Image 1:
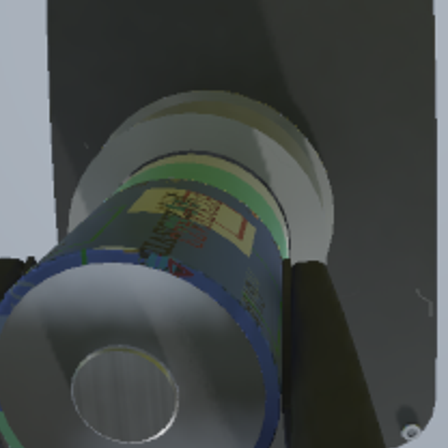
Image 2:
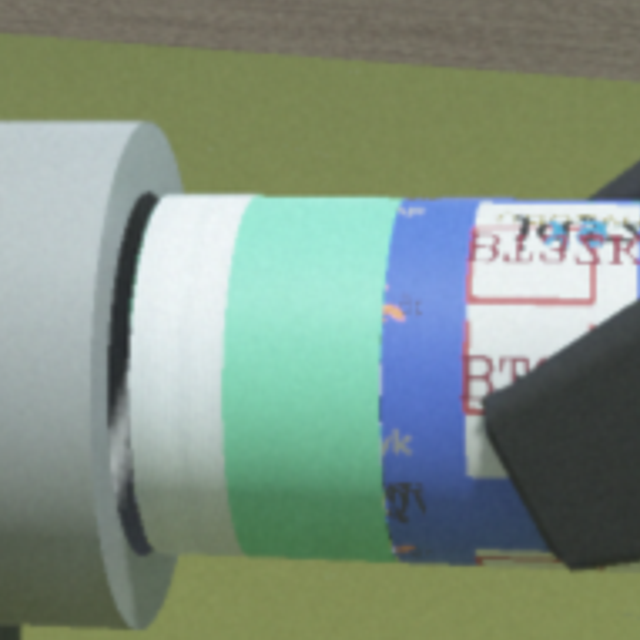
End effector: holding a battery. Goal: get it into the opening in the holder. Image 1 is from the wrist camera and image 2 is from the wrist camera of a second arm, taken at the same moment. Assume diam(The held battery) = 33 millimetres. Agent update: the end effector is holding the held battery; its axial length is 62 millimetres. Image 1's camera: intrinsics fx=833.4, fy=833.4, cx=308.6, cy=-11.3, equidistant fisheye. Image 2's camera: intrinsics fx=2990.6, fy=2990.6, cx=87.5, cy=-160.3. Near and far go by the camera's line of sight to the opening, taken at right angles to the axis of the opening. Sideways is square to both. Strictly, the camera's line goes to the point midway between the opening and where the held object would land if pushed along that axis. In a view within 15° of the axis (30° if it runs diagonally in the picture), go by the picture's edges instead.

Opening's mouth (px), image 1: (195,243)
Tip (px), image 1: (195,245)
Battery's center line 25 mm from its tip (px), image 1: (174,289)
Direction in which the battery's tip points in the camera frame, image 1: [-0.01, 0.04, 1.00]
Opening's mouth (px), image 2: (147,372)
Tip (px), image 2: (163,372)
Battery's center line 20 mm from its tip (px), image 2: (376,378)
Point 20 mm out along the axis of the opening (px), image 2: (359,377)
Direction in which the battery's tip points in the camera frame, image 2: [-0.97, 0.01, 0.23]
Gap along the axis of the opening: 1.5 mm
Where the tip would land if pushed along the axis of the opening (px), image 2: (147,372)
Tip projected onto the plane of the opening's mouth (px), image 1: (196,243)

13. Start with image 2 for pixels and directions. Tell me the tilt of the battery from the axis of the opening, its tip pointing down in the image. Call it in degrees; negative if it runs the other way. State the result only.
0

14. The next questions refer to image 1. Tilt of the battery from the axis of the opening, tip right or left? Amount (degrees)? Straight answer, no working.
0°
